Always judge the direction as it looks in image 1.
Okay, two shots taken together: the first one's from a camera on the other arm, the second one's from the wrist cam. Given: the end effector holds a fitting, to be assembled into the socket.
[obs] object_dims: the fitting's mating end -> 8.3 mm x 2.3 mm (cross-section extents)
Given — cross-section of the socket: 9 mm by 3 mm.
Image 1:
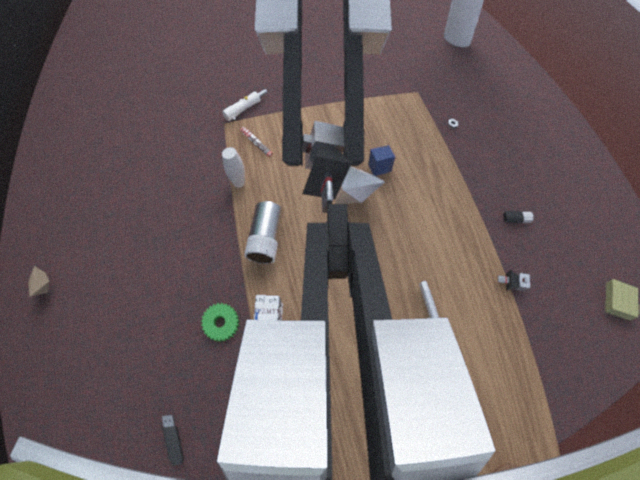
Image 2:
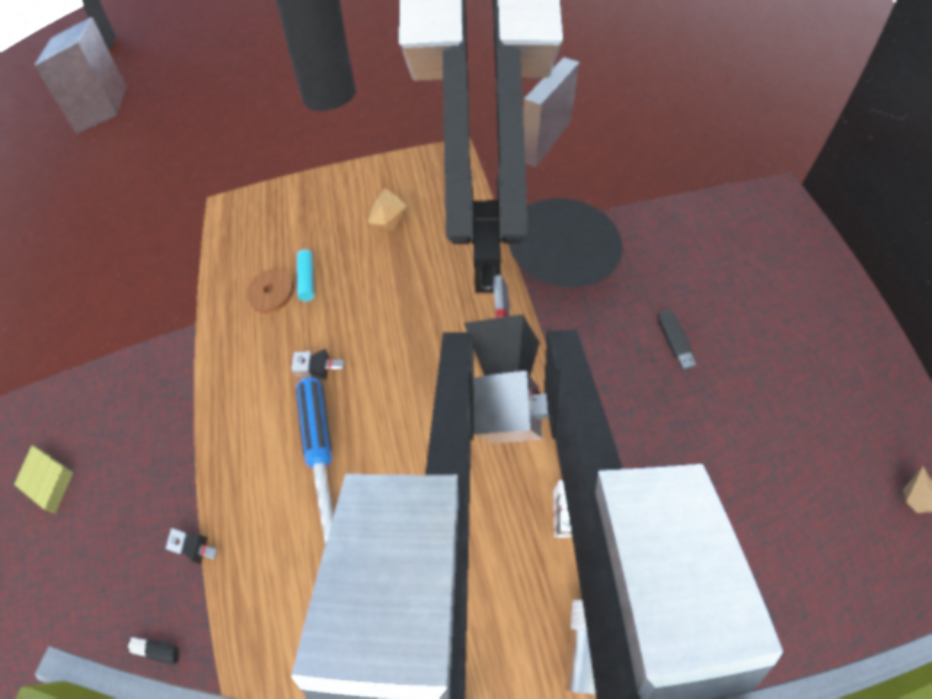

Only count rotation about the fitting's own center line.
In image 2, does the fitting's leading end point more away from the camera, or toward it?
Away
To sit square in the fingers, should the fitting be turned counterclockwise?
Yes
